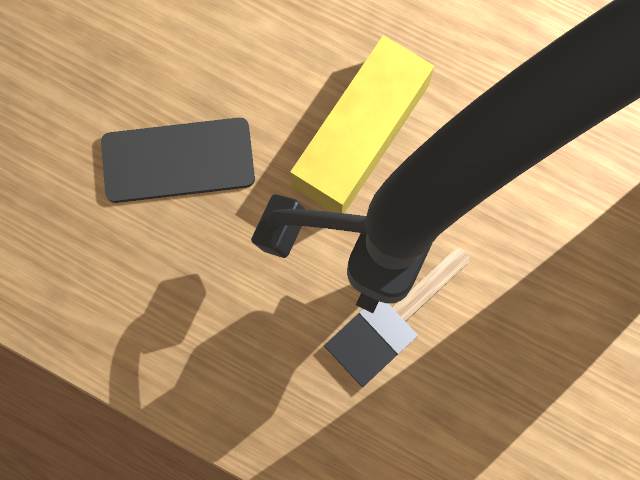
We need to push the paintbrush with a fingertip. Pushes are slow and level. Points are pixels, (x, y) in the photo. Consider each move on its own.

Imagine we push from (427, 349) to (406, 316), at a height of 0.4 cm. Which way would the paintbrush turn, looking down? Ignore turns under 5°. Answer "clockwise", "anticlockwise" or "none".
anticlockwise

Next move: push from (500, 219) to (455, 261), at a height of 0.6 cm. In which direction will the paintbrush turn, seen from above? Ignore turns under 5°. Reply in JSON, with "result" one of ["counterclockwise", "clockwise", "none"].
{"result": "none"}

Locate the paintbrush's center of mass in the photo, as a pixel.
(392, 320)

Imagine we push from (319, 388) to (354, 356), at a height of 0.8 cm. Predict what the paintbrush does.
It slides along with almost no turn.

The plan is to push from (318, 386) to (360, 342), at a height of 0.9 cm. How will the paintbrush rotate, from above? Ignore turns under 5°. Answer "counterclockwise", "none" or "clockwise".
none

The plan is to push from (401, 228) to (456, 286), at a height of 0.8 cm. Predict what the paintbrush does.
It slides, and turns clockwise by about 20° (seen from above).

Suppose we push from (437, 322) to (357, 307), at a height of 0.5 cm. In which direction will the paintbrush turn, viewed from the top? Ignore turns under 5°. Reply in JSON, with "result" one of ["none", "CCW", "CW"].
{"result": "CCW"}

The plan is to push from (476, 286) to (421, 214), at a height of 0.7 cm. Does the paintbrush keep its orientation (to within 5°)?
No

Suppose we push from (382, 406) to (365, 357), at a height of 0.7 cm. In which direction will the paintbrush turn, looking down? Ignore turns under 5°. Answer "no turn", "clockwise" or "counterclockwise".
clockwise

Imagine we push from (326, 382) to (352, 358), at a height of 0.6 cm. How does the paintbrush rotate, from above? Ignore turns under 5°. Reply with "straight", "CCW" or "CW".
straight

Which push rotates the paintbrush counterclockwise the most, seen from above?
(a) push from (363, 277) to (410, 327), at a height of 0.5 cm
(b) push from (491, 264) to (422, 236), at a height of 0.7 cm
(b)
